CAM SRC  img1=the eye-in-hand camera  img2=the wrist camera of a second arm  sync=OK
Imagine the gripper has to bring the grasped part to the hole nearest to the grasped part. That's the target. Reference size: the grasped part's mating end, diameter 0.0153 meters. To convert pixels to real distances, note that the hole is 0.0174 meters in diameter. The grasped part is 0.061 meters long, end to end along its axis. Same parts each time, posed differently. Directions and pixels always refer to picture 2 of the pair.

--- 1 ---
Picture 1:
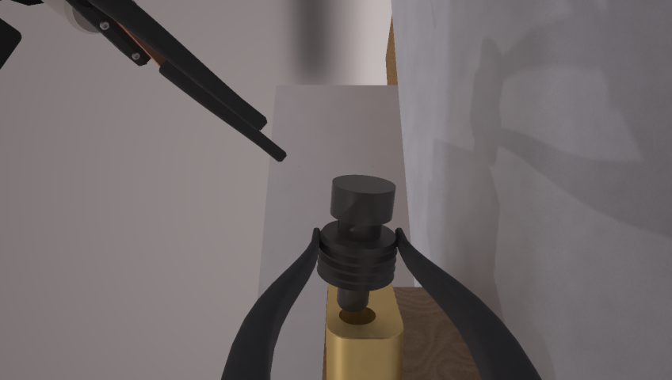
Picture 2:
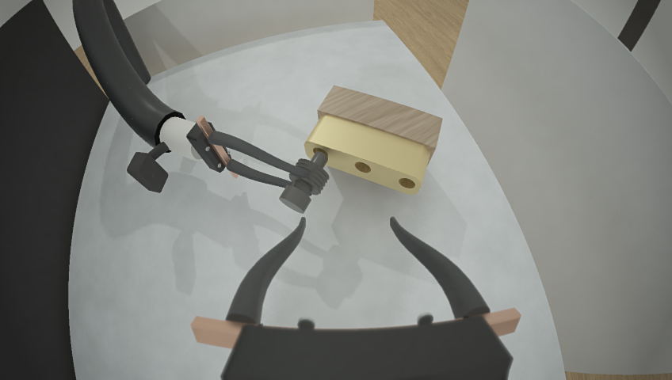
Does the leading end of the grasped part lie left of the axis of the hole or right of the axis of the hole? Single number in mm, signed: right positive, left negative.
3.0

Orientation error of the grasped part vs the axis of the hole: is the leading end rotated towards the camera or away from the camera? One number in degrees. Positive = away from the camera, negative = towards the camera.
-6

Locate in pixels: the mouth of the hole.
(320, 153)

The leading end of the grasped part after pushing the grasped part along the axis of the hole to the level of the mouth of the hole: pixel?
(323, 152)

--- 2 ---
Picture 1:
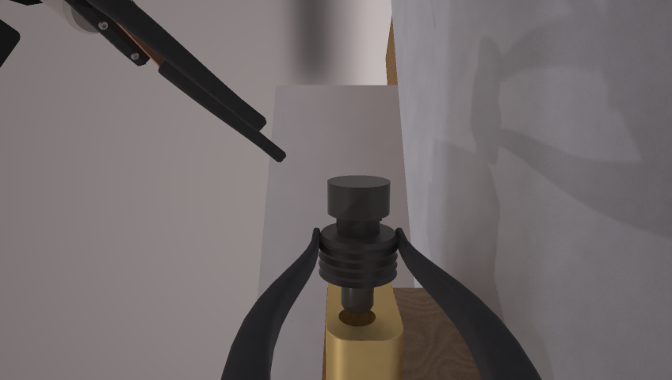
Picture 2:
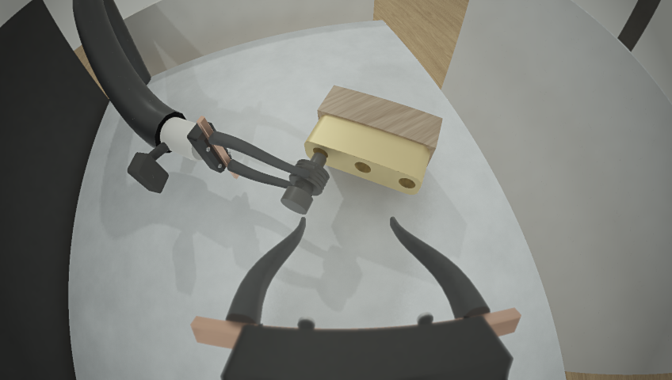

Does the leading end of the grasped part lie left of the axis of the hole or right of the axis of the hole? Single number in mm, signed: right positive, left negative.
2.0

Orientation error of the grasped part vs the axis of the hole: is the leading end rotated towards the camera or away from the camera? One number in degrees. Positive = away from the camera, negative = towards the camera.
0

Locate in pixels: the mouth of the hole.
(320, 153)

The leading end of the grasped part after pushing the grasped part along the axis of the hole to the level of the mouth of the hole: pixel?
(322, 153)

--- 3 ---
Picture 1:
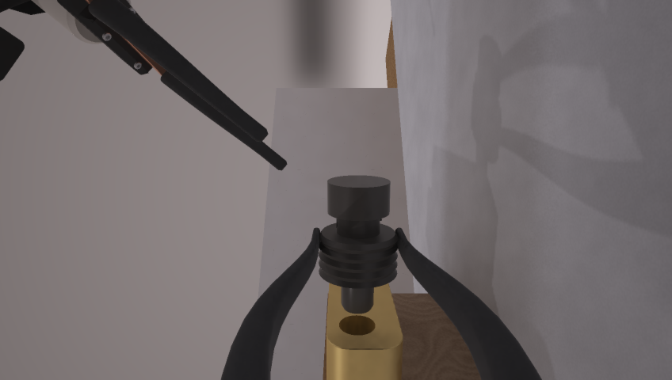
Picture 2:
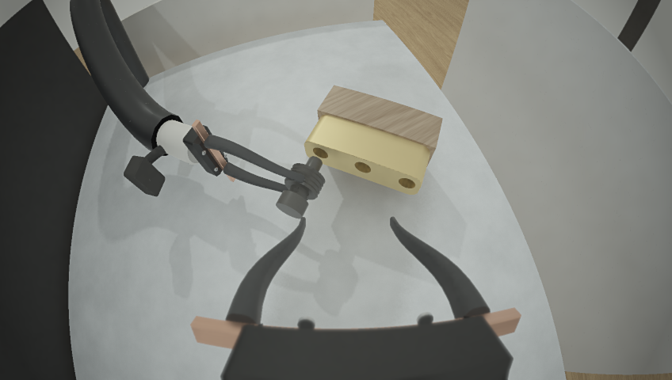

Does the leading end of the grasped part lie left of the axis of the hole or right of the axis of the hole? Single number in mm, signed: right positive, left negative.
0.0

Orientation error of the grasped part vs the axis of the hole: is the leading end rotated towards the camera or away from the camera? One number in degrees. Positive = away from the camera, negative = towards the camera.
0

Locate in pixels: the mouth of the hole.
(320, 153)

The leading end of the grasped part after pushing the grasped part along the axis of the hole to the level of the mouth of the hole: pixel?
(320, 153)

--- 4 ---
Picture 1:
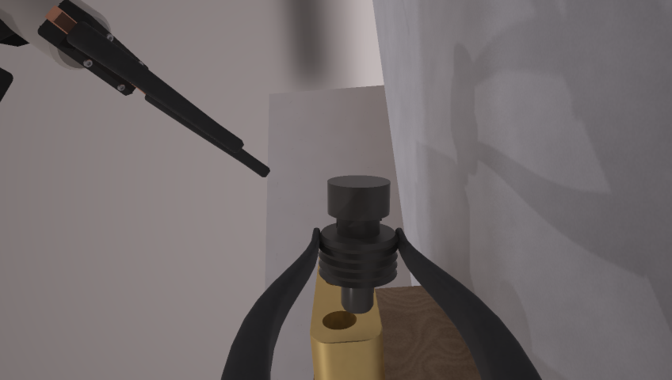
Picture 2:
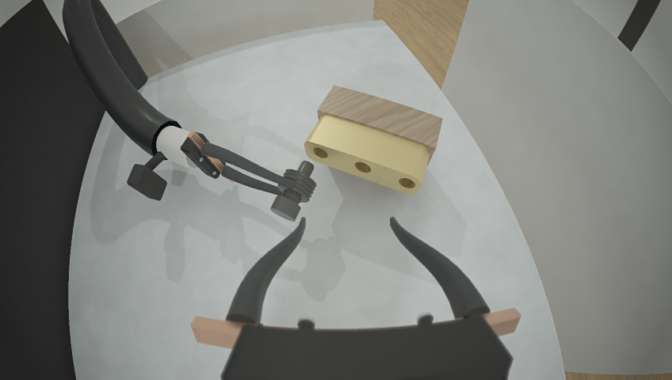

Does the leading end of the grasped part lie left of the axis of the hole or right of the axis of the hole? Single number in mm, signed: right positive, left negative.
-5.3

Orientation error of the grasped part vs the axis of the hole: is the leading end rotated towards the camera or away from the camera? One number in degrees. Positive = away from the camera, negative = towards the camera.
-4

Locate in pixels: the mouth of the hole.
(320, 153)

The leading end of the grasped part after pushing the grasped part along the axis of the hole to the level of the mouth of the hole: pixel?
(313, 155)

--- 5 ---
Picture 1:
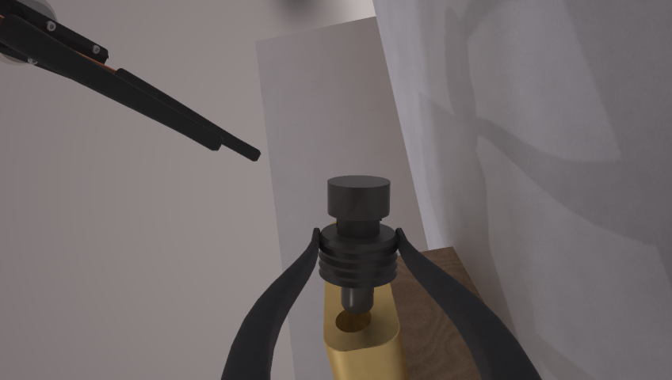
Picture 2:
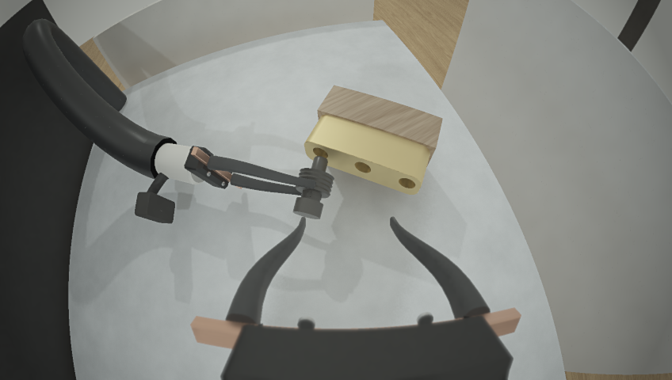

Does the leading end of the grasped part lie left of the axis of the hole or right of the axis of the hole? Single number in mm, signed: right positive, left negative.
3.7

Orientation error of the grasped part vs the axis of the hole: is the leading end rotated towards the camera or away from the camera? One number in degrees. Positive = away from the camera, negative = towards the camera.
-7

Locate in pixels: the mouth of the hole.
(320, 153)

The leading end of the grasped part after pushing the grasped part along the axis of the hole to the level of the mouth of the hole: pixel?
(323, 155)

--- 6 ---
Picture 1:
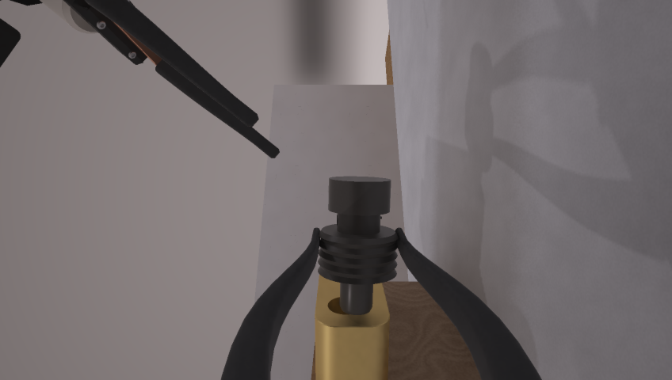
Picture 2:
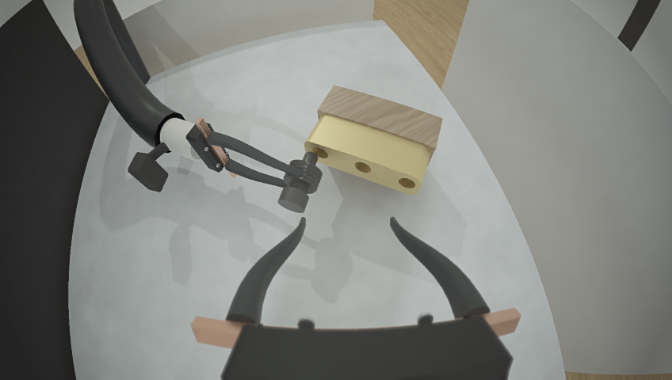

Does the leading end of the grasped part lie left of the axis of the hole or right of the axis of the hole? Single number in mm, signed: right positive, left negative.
-6.6

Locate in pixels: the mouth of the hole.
(320, 153)

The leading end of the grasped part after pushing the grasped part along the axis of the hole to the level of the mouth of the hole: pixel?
(313, 153)
